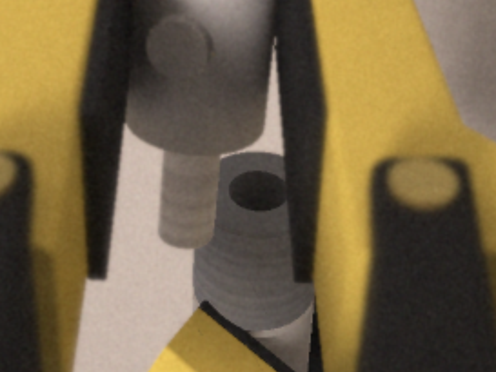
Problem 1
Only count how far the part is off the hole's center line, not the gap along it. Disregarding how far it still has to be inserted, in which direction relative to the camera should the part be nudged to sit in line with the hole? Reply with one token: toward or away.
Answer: away
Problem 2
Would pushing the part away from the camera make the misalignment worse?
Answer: No
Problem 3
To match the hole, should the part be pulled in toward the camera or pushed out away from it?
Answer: Pushed out
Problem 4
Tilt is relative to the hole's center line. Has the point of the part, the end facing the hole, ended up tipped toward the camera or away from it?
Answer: Toward the camera
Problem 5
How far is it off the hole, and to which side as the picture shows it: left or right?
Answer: 8.7 mm to the left
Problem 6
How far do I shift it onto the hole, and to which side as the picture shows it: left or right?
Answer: 8.7 mm to the right
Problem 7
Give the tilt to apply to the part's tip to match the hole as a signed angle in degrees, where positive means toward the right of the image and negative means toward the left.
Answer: +3°
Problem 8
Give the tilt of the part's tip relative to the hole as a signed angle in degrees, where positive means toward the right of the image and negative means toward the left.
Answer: -3°
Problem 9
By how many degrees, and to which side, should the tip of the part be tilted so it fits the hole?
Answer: 3° to the right
